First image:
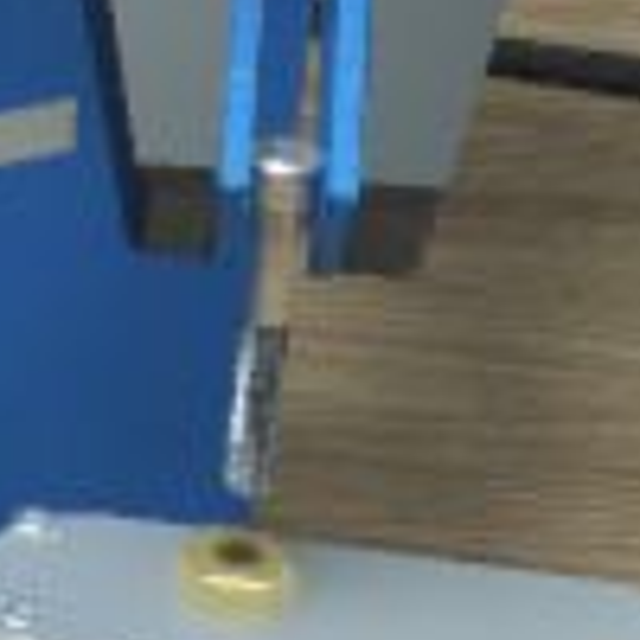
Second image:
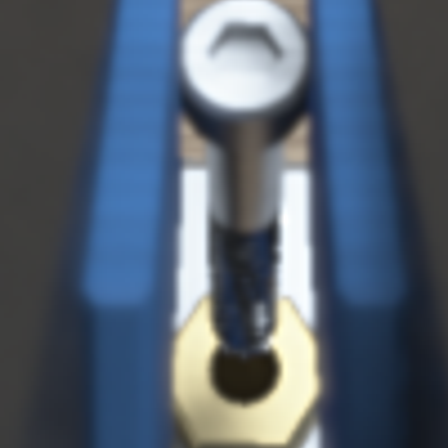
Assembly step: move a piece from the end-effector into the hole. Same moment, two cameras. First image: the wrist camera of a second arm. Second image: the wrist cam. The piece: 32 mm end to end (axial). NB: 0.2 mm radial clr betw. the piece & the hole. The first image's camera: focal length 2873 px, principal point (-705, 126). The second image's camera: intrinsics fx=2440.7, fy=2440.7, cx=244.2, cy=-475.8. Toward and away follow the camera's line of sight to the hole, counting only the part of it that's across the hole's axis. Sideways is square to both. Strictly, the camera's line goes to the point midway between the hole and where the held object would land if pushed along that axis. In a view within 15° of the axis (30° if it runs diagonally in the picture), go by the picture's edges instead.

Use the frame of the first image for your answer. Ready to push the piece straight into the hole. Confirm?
Yes. It's lined up and straight, so guide it straight in.
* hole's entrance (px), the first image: (238, 553)
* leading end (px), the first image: (246, 485)
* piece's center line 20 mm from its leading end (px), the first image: (271, 282)
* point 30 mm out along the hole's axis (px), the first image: (274, 251)
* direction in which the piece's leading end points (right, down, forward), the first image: [0.04, 0.91, 0.42]
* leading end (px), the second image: (244, 321)
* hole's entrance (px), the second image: (244, 369)
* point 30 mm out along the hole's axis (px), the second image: (244, 142)
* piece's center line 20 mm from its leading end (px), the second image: (244, 167)
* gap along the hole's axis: 7.1 mm
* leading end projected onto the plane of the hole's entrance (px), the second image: (244, 368)
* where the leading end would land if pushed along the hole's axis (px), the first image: (238, 554)
